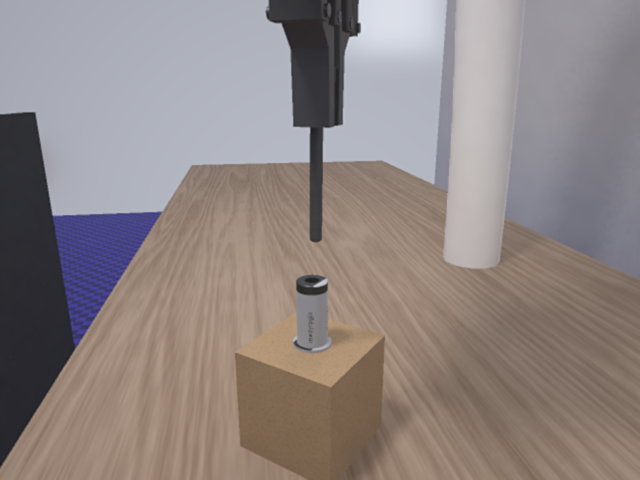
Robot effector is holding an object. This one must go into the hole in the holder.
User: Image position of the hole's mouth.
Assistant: (312, 280)

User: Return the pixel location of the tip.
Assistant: (315, 241)

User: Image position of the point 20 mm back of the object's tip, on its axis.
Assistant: (316, 198)

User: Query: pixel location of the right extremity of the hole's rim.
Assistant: (319, 280)

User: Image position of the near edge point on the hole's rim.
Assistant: (312, 283)

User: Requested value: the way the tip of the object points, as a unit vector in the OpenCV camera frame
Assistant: [-0.01, 0.95, 0.30]

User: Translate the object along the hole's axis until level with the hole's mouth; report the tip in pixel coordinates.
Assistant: (315, 285)

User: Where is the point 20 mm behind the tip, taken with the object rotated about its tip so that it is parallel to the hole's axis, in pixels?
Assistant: (315, 198)

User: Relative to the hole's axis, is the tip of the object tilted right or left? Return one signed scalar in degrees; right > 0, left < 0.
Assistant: -1

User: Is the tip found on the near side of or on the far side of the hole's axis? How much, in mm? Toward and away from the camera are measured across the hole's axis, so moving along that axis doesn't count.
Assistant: Near side, 6.4 mm

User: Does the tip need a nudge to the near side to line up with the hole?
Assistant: No
